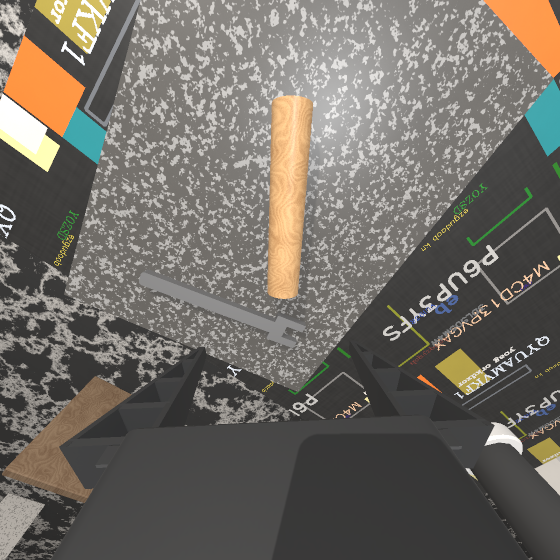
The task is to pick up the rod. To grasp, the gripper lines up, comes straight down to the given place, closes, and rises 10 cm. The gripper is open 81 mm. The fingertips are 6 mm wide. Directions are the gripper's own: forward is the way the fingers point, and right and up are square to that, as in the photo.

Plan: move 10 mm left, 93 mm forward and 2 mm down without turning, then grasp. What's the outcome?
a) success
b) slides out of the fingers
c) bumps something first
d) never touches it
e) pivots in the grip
a

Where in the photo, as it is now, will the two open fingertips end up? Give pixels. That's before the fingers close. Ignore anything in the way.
(223, 288) and (307, 285)

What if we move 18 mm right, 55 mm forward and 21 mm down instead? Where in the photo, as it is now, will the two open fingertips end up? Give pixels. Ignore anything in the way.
(250, 326) and (346, 322)
